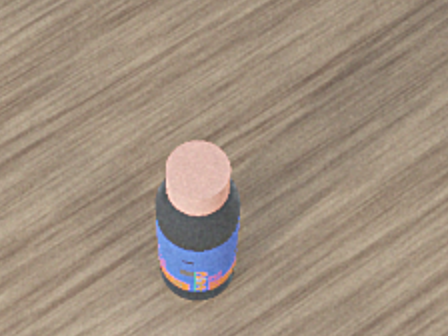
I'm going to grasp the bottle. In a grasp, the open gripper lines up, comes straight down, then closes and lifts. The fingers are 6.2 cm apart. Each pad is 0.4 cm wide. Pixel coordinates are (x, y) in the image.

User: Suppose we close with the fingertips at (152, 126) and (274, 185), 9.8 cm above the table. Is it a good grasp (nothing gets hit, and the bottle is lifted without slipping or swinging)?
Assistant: No.
